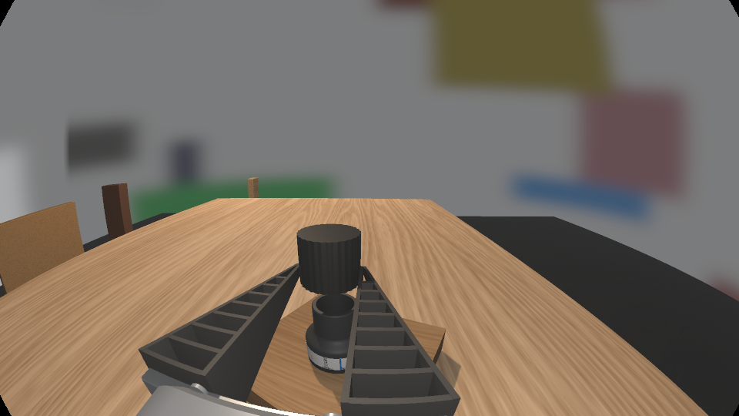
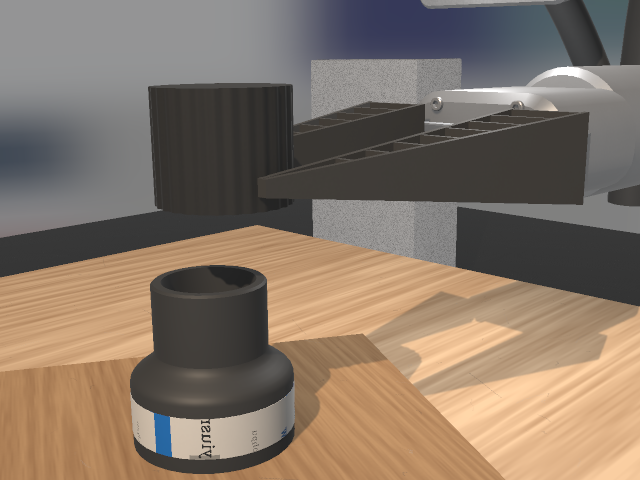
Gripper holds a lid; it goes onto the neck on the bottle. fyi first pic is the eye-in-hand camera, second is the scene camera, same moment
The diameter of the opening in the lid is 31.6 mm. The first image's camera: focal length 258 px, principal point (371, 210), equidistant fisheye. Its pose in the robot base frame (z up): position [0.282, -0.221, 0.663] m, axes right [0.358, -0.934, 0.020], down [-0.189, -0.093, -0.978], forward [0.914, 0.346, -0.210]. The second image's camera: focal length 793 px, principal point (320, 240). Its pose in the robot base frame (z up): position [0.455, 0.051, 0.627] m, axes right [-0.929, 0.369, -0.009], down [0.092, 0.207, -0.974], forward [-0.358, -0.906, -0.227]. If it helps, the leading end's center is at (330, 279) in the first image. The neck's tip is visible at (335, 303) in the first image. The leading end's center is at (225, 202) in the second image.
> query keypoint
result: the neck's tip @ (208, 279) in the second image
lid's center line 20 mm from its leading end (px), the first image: (329, 249)
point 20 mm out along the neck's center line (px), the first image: (333, 276)
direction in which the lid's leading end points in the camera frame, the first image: [-0.02, 0.98, 0.21]
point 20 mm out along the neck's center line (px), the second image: (205, 205)
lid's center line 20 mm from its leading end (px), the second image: (222, 125)
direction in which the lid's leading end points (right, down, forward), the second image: [0.01, 0.97, 0.23]
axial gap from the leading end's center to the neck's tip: 20 mm
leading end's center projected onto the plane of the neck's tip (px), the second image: (228, 276)
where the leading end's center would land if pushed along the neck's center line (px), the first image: (331, 307)
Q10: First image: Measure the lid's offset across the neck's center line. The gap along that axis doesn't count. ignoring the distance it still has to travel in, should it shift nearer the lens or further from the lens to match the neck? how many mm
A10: further from the lens, 5 mm
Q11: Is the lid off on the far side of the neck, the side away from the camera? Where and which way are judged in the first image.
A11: No
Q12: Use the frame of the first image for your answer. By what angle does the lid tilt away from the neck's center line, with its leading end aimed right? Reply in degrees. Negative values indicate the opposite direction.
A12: 0
